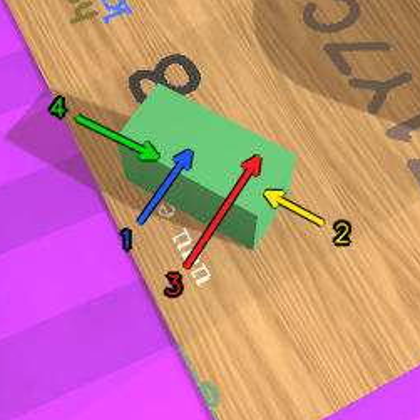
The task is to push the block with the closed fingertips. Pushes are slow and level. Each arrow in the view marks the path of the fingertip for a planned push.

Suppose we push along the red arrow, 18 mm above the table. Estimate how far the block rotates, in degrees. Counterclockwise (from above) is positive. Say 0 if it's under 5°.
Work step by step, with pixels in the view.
The push goes from (186, 266) to (257, 158).
In the view, it goes mostly up.
The center of mass is at (206, 168).
The push's line passes right of the center of mass.
Pushing up, right of the center of mass, turns it counterclockwise.
Answer: 46
